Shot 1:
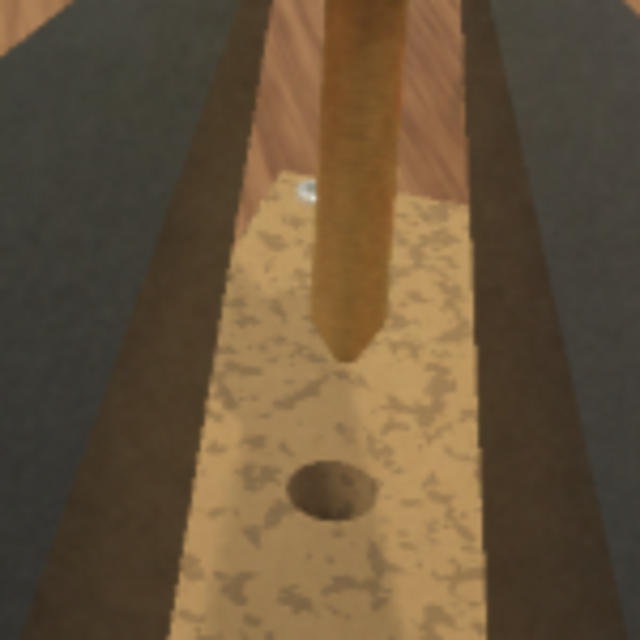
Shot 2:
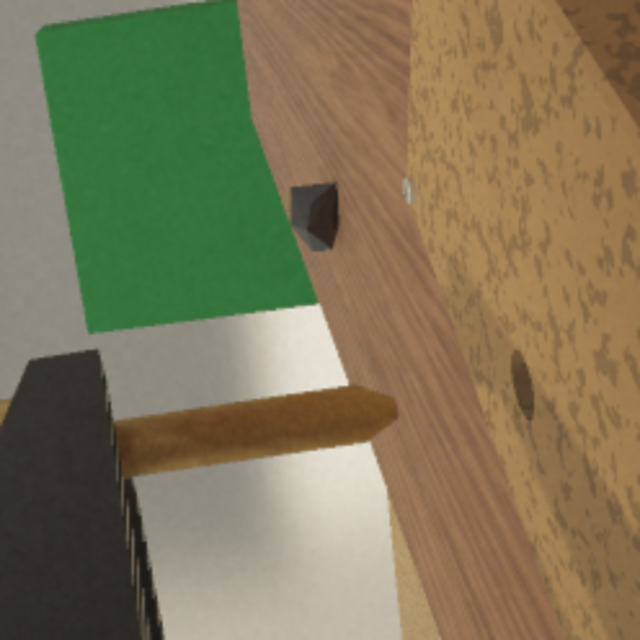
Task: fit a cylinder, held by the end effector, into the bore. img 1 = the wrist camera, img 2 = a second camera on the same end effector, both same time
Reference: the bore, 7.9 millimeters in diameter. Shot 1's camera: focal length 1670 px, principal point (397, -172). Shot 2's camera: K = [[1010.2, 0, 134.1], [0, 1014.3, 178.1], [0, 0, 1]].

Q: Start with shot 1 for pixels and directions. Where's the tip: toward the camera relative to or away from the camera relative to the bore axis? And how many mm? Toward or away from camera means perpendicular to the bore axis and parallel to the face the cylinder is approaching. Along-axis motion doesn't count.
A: 1 mm toward
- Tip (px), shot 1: (345, 355)
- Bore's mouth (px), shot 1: (332, 490)
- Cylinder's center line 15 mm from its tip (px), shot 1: (355, 195)
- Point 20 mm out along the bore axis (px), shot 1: (351, 287)
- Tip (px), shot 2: (396, 408)
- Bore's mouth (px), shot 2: (522, 384)
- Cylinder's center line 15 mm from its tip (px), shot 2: (263, 427)
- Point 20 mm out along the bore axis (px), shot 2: (343, 406)
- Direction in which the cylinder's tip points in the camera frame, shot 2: [0.98, -0.17, -0.09]
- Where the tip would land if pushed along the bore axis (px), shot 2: (526, 392)
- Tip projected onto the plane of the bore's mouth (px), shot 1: (331, 500)
